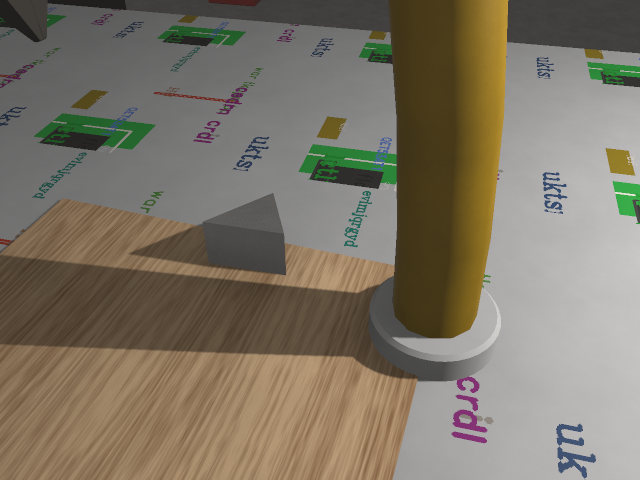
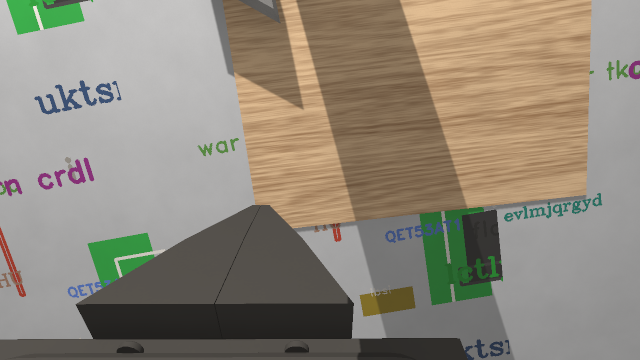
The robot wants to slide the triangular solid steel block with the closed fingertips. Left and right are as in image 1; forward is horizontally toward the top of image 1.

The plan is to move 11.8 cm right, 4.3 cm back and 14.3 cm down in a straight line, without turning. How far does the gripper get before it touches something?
About 16.9 cm
